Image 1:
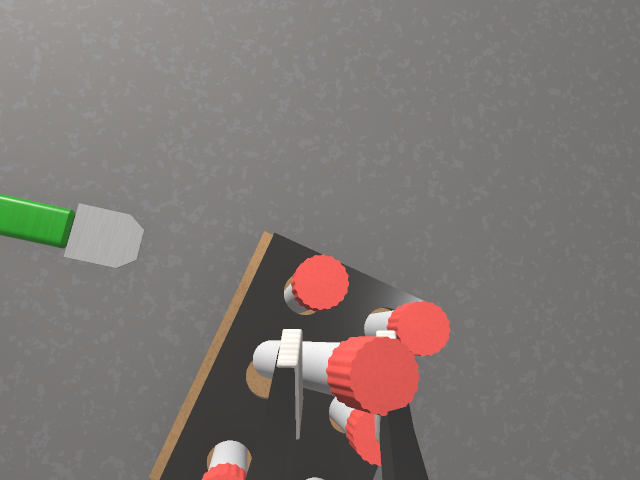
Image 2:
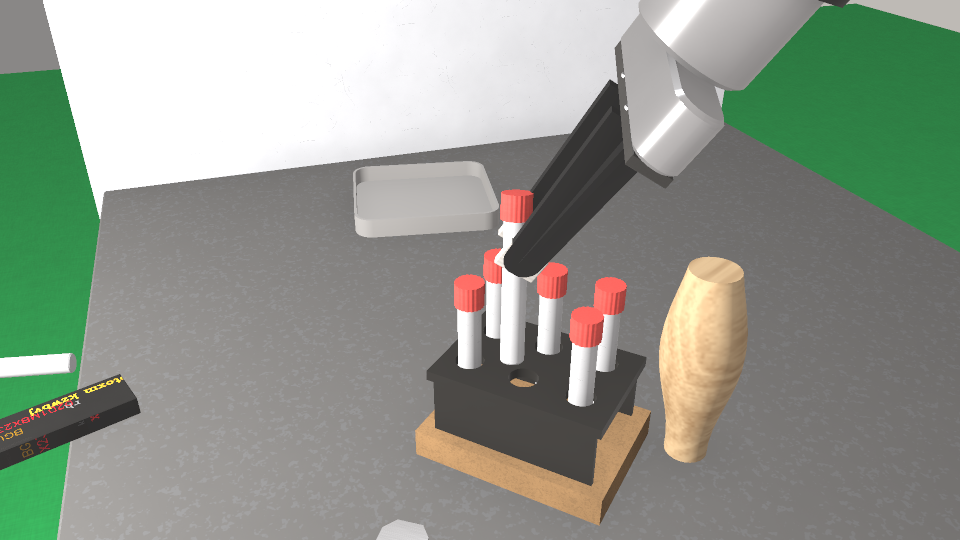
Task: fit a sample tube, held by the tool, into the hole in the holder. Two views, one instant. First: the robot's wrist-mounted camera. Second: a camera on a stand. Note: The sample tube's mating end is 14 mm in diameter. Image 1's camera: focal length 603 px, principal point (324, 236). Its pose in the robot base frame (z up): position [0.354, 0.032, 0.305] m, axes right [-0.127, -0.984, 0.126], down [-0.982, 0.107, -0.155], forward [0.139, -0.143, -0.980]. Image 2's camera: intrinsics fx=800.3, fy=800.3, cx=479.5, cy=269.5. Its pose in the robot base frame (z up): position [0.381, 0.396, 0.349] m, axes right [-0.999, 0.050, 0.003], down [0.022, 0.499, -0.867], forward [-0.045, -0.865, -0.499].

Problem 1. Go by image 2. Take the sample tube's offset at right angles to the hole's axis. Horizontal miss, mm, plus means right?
-7.0 mm

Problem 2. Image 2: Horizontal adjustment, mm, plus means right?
7.0 mm

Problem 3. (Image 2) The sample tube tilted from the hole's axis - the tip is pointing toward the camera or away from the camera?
toward

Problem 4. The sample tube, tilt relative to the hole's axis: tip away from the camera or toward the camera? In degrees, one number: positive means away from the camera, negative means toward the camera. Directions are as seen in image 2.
-13
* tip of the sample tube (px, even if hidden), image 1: (270, 359)
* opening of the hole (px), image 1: (268, 376)
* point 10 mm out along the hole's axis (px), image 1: (269, 378)
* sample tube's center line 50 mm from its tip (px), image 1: (314, 365)
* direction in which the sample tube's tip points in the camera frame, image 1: [-0.35, 0.15, 0.93]
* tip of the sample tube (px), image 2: (511, 360)
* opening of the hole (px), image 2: (523, 377)
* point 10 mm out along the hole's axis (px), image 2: (524, 363)
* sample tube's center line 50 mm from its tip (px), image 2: (514, 277)
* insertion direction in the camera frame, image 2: [0.00, 0.87, 0.50]
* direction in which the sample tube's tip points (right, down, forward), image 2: [-0.02, 0.96, 0.29]
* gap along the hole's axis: 11.7 mm
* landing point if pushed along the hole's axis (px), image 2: (511, 376)
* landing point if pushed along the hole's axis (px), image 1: (269, 357)
